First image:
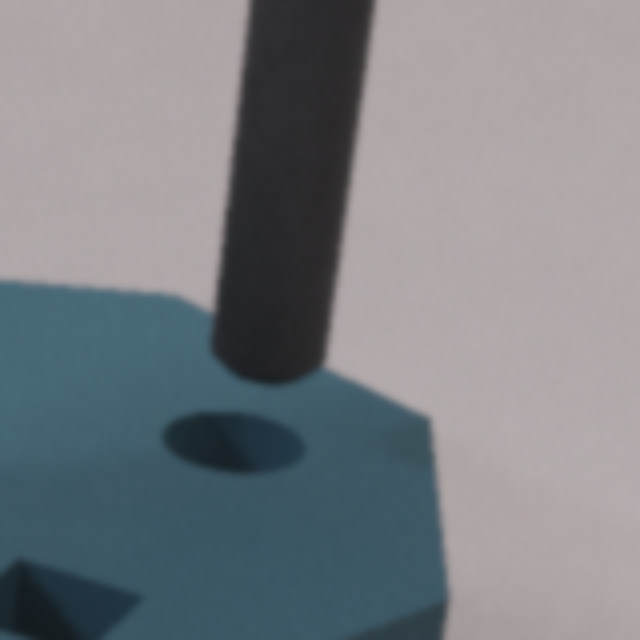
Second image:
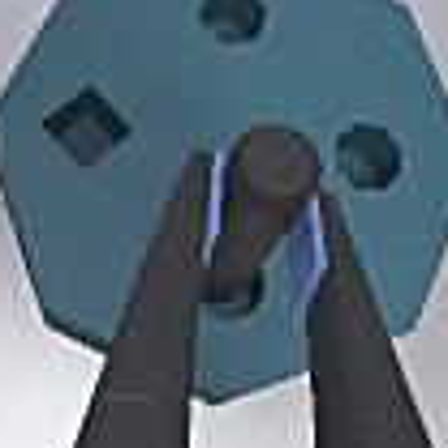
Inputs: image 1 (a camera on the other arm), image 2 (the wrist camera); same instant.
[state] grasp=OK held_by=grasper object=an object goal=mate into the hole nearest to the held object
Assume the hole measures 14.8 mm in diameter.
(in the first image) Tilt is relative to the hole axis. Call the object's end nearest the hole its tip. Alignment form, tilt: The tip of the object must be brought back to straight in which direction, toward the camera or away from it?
The tip must be brought back 2° toward the camera.
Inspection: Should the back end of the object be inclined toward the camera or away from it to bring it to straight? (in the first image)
The back end should be inclined 2° away from the camera.
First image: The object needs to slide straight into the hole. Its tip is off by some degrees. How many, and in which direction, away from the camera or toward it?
2 degrees, away from the camera.
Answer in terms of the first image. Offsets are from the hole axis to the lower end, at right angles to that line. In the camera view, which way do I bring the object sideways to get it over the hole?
To the left
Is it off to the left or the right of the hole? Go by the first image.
right
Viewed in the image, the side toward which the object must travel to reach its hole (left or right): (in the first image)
Left
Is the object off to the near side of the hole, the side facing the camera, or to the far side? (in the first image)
near
